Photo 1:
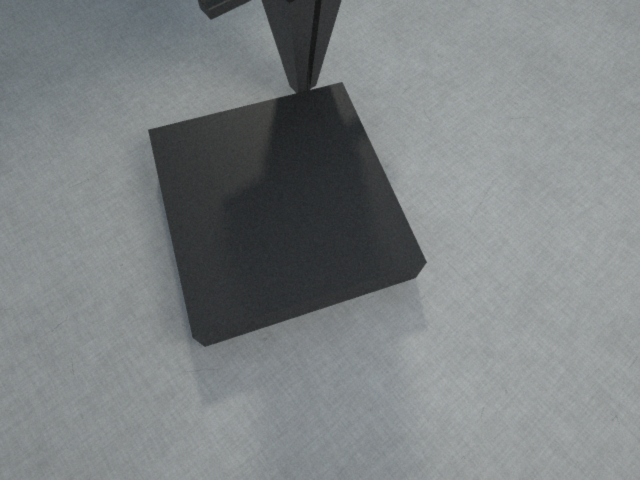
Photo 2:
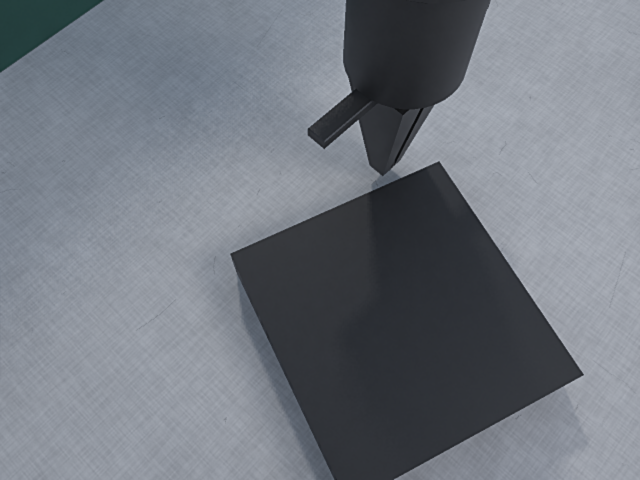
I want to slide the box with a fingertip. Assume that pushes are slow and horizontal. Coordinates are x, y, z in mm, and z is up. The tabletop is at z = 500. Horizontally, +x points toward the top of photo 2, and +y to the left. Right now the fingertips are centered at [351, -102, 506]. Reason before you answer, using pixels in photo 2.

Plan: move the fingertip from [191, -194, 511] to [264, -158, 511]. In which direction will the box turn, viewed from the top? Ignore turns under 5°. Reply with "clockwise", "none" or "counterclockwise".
Center of mass: [396, 319]
Path: [594, 449] to [499, 302]
Looking along the push, its line passes 53 mm right of the center of mass.
Pushing on the right turns it counterclockwise.
Answer: counterclockwise
